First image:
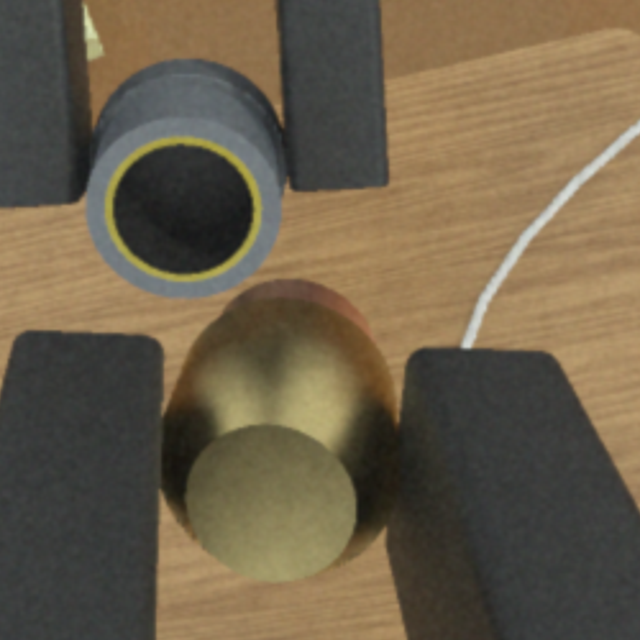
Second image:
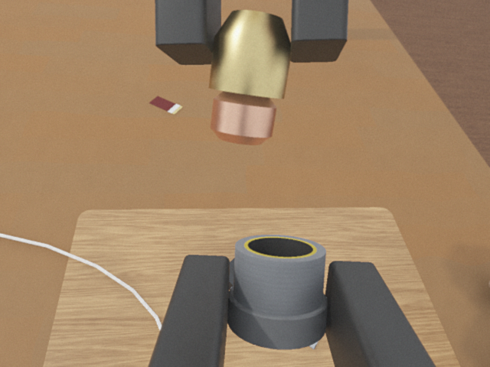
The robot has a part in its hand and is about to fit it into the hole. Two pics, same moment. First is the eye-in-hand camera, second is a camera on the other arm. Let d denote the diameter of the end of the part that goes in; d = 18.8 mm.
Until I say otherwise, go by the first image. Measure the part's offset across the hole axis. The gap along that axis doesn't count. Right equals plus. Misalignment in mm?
13.5 mm
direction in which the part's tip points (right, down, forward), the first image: [0.18, -0.17, 0.97]
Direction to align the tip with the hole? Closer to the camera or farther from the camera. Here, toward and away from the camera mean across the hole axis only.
closer
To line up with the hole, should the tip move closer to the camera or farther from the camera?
closer
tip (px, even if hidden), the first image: [293, 350]
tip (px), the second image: [240, 140]
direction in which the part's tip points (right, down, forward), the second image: [-0.14, 0.95, 0.26]
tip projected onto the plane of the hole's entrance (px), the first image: [281, 236]
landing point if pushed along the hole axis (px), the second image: [236, 240]
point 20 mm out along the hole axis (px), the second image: [283, 180]
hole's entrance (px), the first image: [182, 210]
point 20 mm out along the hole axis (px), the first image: [177, 275]
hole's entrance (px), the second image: [280, 246]
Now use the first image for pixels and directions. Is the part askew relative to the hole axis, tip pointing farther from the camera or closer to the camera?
farther
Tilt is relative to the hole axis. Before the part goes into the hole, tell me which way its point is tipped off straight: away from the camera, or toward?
Away
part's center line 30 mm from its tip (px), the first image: [274, 476]
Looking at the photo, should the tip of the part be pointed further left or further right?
It should be pointed further left.
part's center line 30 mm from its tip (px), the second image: [254, 35]
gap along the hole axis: 31.1 mm
